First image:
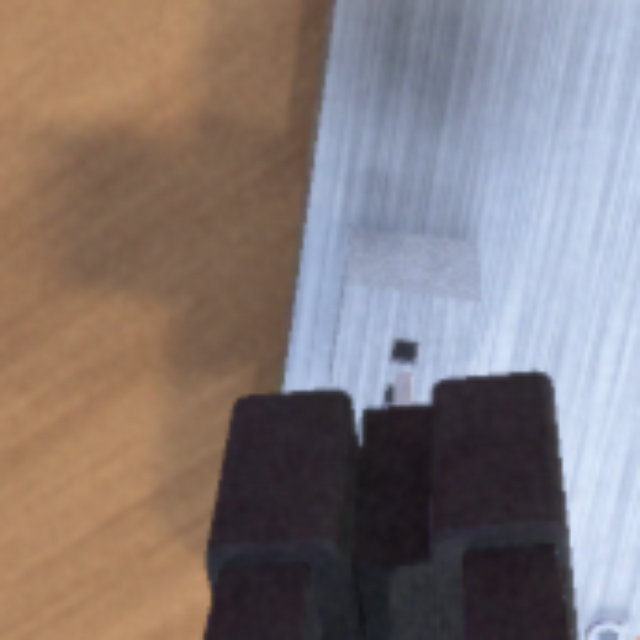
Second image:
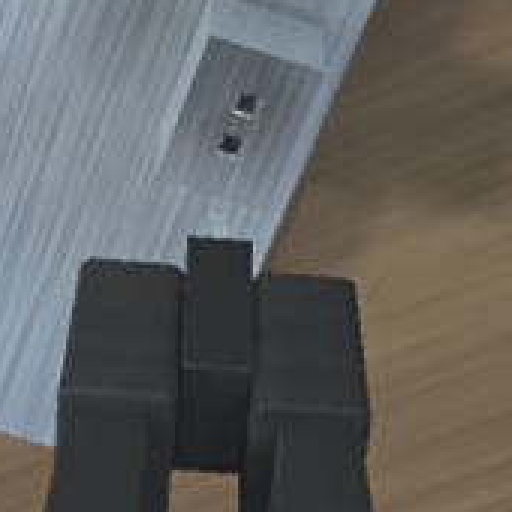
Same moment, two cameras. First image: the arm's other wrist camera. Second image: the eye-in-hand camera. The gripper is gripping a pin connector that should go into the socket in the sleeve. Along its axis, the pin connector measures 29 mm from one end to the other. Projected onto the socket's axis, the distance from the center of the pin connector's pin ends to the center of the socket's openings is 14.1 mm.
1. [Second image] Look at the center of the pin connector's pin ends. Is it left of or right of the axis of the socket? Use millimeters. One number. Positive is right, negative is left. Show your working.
Leading end at (216, 240), socket at (238, 126)
Gap along the axis ≈ 14.1 mm
Pushed straight in, it lands at (218, 171)
Its miss has a component of 19.4 px left
Scale that way ≈ 9.35 px/mm
Offset = 19.4 / 9.35 = 2.1 mm
Answer: -2.1
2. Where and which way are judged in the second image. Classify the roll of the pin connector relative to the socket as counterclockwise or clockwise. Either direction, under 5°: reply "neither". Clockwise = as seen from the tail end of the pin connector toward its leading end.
Counterclockwise
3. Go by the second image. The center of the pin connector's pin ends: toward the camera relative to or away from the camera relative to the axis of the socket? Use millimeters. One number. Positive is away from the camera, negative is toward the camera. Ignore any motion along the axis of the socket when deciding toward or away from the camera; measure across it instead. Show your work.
The second image: leading end at (216, 240), socket at (238, 126)
The first image: leading end at (408, 404), socket at (399, 374)
Let g be the gap along the axis, d the offset away from the second image's camera, and s the offset to the right in the second image
s ≈ -2.1 mm
In the second image it looks 11.4 mm out along the axis: 0.46 g + 0.89 d + 0.01 s = 11.4
In the first image it looks 2.6 mm out along the axis: 0.54 g - 0.83 d + 0.18 s = 2.6
Solving: g = 14.1 mm, d = 5.6 mm
Answer: 5.6
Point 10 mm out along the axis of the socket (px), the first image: (397, 434)
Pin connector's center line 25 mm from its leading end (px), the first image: (403, 591)
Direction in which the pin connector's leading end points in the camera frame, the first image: [0.04, -0.45, 0.89]
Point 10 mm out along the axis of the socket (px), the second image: (238, 172)
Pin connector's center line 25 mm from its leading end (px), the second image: (212, 394)
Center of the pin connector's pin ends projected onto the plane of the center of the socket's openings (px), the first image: (410, 321)
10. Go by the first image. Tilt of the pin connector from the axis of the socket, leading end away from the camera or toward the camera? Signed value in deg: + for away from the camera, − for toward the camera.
0
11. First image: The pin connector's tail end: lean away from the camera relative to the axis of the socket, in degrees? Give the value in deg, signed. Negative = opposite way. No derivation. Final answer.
0
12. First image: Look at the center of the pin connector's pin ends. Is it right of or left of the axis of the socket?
Right
